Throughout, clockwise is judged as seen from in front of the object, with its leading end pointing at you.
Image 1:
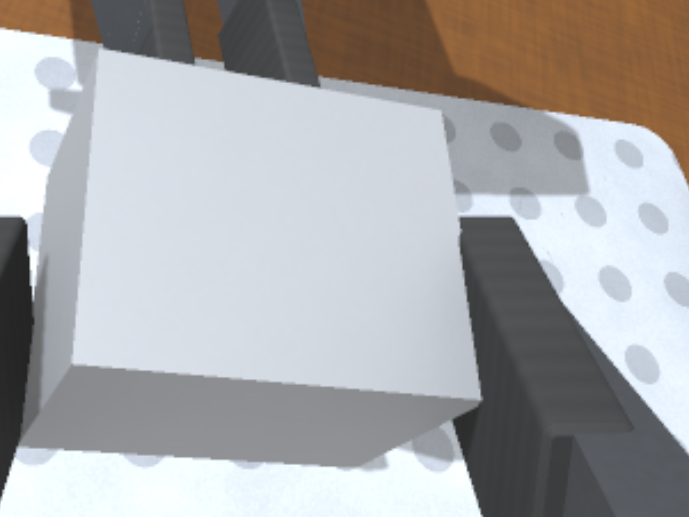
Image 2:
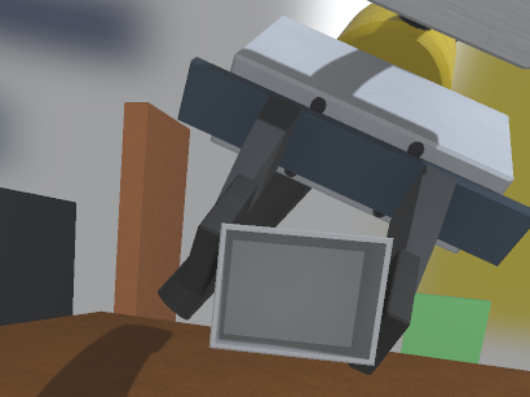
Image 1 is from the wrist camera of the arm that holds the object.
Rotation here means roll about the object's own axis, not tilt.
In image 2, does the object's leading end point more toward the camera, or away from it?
toward
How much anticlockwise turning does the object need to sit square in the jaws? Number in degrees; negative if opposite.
-19
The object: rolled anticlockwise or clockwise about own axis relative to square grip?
anticlockwise
